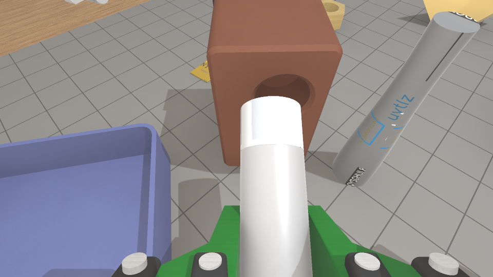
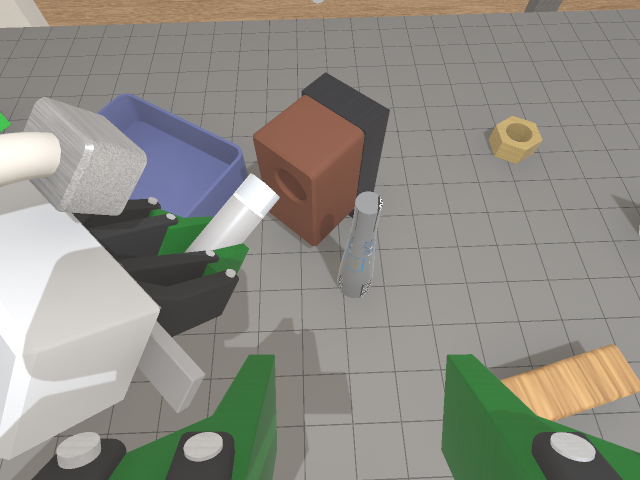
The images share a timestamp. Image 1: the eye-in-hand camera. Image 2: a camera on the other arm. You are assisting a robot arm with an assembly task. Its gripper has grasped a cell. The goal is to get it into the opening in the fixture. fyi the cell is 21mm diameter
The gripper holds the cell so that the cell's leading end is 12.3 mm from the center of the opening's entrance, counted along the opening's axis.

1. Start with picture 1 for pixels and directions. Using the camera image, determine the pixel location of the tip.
(270, 108)

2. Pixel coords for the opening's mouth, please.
(282, 99)

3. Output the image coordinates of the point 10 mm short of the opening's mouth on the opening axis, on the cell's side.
(285, 118)

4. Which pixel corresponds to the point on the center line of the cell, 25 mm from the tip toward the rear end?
(272, 179)

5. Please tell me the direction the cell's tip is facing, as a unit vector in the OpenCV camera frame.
[0.00, -0.96, 0.29]

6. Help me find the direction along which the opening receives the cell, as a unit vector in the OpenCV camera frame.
[-0.01, -0.81, 0.59]

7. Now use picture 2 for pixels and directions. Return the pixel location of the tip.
(265, 185)

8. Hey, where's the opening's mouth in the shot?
(290, 186)

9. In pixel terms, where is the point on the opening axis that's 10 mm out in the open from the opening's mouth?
(278, 197)

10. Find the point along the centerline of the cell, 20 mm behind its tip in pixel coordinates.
(242, 212)

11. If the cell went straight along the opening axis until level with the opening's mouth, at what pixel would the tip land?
(281, 172)

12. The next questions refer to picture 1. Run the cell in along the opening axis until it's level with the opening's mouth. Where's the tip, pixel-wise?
(267, 85)

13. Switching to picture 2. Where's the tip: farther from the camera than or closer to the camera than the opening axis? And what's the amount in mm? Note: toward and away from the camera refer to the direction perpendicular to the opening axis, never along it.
3 mm closer

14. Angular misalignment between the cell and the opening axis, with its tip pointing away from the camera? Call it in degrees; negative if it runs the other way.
-17

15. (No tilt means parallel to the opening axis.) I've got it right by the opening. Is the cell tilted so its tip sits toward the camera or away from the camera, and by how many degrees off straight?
Tip toward the camera, 17°

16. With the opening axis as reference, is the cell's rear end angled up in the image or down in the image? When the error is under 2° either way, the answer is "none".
Down

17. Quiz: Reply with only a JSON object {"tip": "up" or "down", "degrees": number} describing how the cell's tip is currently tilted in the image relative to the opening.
{"tip": "up", "degrees": 9}

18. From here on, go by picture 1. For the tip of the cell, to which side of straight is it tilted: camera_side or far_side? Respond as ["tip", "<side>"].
["tip", "camera_side"]

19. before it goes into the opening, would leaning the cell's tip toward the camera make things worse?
yes
